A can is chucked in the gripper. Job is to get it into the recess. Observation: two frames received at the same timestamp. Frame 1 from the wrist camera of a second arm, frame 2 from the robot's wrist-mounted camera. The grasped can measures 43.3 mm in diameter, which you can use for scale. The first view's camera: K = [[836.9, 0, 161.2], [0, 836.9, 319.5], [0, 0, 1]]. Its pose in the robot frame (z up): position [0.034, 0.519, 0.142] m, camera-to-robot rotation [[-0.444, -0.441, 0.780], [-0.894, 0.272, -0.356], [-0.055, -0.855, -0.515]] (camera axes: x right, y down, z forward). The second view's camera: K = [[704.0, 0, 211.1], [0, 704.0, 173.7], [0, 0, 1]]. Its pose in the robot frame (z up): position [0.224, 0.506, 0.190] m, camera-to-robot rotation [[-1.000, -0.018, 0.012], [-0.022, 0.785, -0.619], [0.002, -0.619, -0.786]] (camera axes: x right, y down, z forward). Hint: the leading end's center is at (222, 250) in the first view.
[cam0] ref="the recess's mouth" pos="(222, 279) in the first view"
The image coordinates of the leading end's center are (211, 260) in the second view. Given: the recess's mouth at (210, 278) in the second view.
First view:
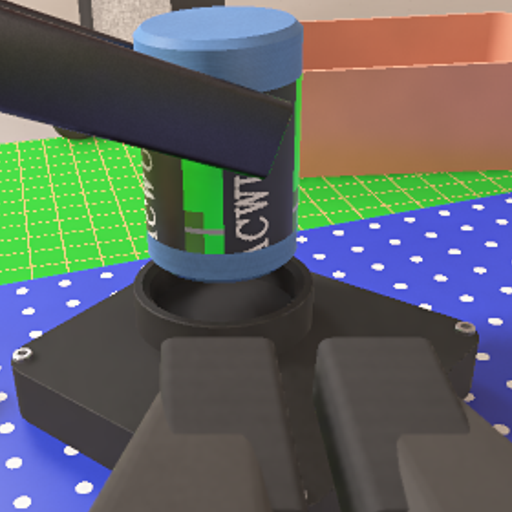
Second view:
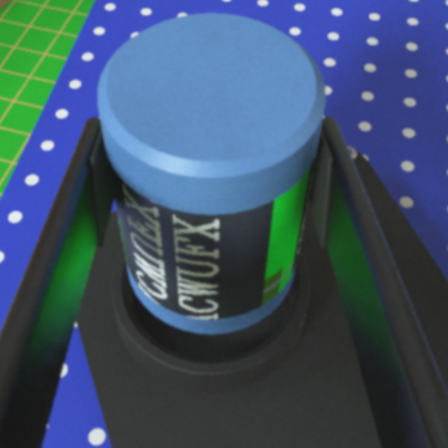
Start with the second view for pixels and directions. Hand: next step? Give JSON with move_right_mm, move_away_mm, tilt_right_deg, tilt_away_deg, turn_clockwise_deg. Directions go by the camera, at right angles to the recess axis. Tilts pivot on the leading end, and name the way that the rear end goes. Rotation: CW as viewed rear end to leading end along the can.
{"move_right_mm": -0.2, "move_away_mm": 0.1, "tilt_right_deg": 0, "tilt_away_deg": 0, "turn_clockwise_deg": 0}
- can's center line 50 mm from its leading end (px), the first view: (218, 79)
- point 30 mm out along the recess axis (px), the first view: (220, 185)
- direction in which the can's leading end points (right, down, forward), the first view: [0.06, 0.86, 0.51]
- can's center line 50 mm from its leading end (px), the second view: (211, 132)
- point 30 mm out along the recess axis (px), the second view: (210, 215)
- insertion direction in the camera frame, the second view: [0.00, 0.62, 0.79]
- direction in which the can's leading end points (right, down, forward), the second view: [0.00, 0.62, 0.79]
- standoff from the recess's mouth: 9.7 mm
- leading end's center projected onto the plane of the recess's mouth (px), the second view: (211, 279)
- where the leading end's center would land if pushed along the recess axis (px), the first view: (222, 279)
